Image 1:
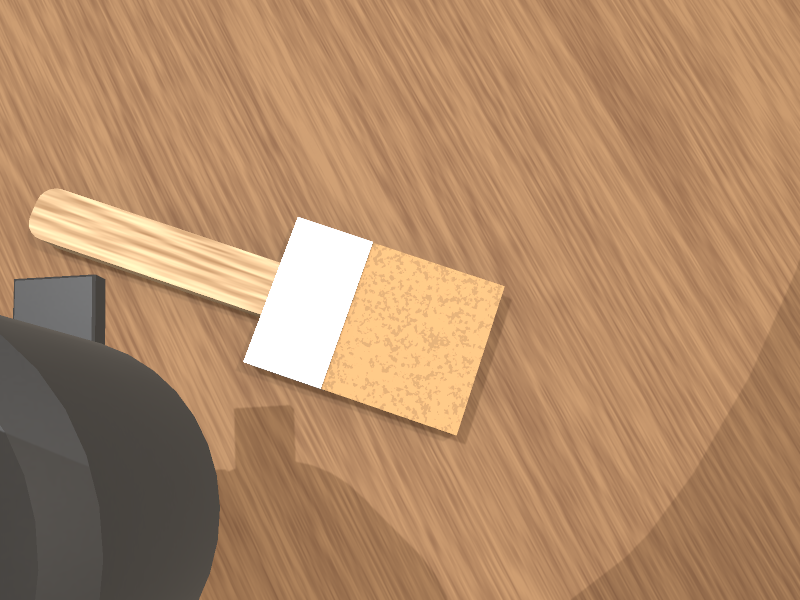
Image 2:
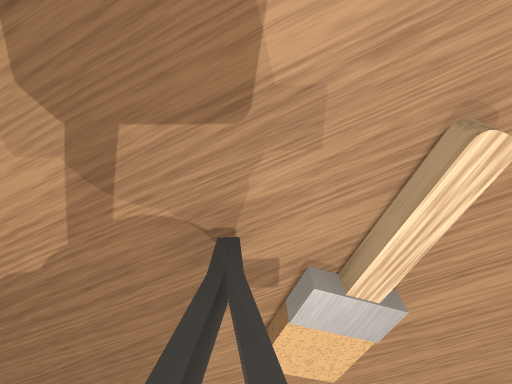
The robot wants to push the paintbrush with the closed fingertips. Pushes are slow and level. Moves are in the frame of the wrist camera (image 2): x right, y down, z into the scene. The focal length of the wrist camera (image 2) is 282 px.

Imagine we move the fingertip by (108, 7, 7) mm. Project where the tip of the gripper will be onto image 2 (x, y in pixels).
(476, 263)

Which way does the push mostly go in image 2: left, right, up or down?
right

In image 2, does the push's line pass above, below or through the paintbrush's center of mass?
Above it

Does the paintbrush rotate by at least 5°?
Yes.
